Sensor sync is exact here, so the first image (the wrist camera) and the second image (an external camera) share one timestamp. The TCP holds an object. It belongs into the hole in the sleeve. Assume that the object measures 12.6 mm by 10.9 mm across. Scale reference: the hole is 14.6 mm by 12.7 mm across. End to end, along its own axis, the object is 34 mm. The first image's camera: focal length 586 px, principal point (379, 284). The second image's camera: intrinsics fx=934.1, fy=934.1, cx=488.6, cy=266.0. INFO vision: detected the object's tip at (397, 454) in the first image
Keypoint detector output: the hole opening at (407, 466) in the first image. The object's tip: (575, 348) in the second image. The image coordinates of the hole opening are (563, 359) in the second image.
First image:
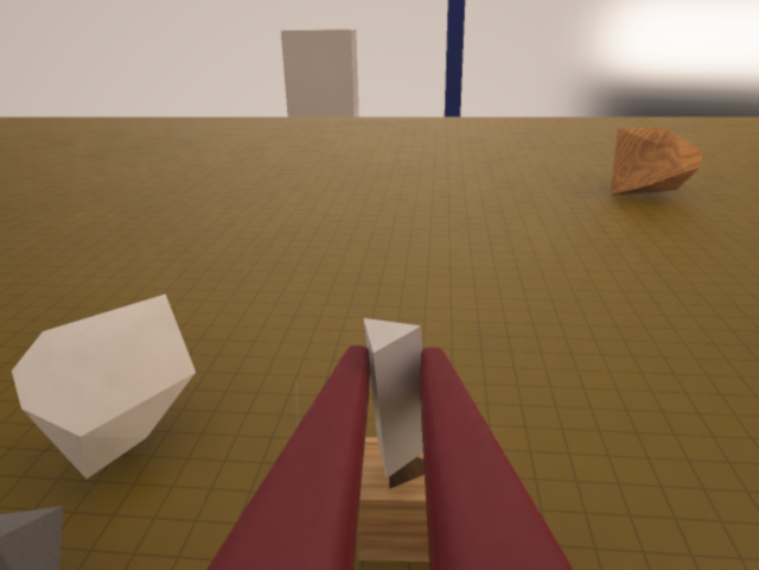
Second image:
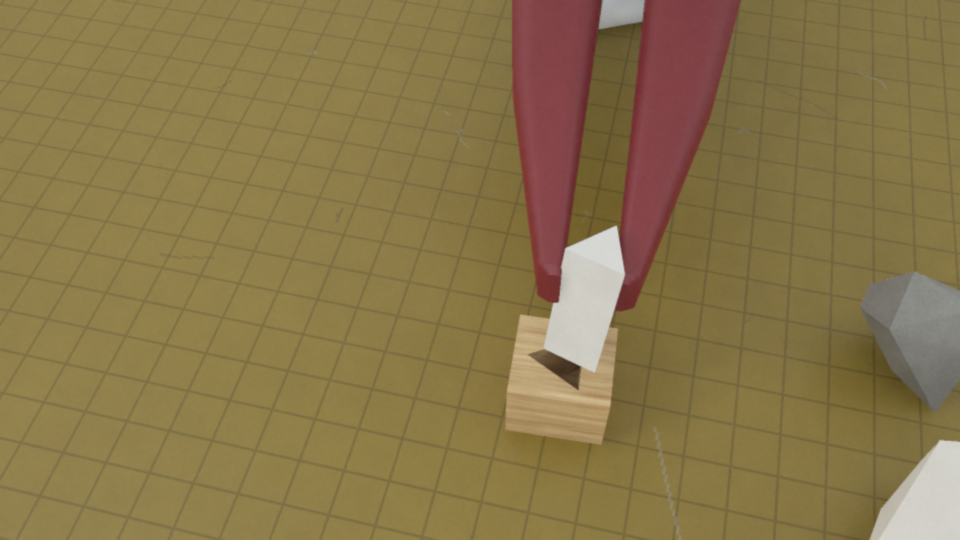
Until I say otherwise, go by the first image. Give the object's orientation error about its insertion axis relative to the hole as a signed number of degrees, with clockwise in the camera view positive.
-11°

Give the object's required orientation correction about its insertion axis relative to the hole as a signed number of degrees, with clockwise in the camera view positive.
11°

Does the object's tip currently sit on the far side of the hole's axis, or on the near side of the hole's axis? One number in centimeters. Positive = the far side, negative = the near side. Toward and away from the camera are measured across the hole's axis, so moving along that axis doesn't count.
-0.08

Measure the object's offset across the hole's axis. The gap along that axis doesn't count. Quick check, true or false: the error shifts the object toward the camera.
True

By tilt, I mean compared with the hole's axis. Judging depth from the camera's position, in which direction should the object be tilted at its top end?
Away from the camera's position

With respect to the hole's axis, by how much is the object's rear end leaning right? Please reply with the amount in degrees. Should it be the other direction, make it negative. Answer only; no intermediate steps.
-4

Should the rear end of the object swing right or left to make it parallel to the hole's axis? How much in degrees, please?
Right, 4°

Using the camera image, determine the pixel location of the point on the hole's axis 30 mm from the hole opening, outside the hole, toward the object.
(407, 358)

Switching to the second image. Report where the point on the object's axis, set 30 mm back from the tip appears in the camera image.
(598, 263)

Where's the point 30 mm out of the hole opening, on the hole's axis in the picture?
(574, 285)

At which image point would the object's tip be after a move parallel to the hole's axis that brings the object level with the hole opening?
(574, 358)

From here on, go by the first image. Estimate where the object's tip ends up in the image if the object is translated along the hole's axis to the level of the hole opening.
(397, 468)

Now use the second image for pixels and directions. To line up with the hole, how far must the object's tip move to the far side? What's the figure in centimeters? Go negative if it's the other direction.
-0.08
